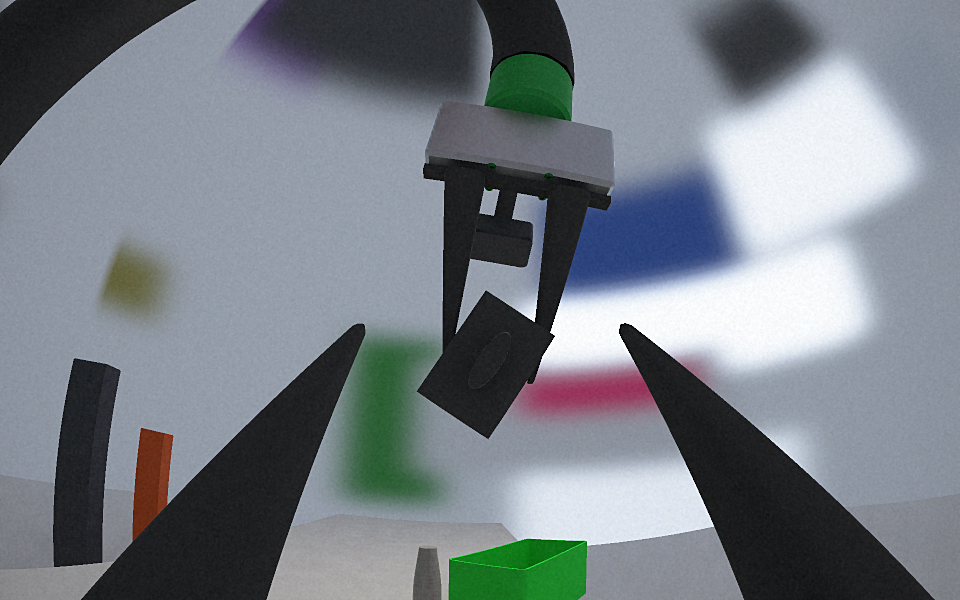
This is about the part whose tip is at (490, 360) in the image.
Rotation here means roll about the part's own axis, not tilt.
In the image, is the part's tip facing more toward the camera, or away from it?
Toward

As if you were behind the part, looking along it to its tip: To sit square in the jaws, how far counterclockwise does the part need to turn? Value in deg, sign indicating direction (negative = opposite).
-24.0

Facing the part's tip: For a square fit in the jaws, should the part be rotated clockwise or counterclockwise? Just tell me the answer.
Counterclockwise

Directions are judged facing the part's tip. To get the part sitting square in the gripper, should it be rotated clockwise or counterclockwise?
Counterclockwise

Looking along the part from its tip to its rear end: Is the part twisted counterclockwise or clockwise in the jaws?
Clockwise
